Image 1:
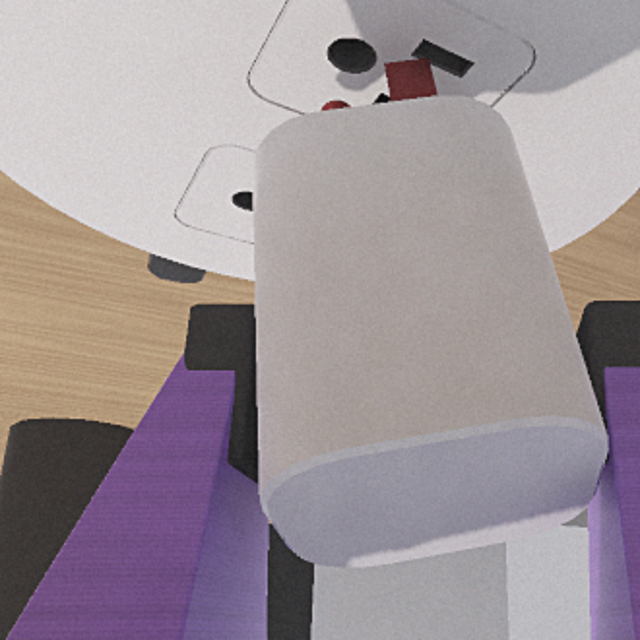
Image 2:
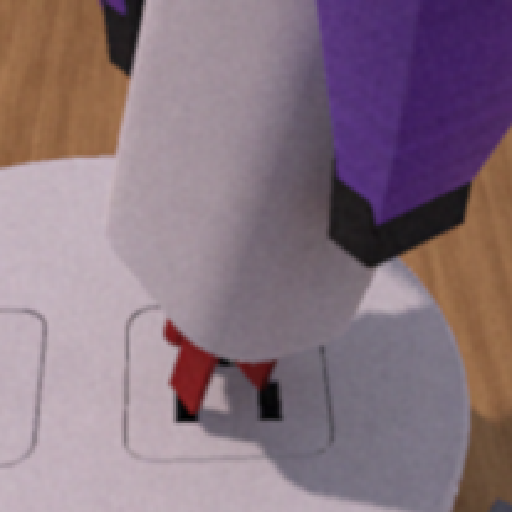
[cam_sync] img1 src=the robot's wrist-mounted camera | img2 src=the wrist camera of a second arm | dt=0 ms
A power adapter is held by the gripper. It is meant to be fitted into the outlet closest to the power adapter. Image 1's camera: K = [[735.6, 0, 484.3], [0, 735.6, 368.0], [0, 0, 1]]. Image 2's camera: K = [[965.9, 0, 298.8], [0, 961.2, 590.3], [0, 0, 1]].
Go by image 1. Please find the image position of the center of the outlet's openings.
[389, 72]
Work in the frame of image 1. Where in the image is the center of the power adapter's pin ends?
[376, 106]
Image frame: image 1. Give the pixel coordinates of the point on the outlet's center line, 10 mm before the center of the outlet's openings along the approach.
[388, 130]
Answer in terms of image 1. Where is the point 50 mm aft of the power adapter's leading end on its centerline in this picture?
[424, 391]
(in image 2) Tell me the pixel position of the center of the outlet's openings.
[226, 377]
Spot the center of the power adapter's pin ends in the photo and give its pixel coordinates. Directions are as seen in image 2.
[198, 364]
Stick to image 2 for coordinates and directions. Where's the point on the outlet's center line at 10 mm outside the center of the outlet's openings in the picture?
[225, 328]
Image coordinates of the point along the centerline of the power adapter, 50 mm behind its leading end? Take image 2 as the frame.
[304, 48]
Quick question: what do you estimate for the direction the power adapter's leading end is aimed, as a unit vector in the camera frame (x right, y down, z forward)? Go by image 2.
[-0.32, 0.53, 0.78]
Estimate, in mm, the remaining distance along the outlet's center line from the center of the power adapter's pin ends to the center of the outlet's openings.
3.0 mm
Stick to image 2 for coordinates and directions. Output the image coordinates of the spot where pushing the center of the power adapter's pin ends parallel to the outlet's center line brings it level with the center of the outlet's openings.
[199, 379]
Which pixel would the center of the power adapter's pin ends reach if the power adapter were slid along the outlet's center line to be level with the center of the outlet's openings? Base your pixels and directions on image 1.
[377, 89]
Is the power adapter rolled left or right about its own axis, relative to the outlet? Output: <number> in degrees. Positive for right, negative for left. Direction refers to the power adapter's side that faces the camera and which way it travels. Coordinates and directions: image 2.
34
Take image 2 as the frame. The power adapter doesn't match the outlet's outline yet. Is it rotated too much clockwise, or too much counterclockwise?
It's rotated too much counterclockwise.
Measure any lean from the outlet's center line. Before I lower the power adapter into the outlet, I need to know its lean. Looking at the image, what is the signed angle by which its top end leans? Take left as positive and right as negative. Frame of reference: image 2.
-17°
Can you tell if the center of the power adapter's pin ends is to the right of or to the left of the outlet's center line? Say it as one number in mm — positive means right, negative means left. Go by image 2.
-4.3
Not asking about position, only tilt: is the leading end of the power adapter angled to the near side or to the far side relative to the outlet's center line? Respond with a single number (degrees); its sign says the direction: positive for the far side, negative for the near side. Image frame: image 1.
15
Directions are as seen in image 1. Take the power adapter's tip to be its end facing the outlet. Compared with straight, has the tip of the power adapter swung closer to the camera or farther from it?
farther
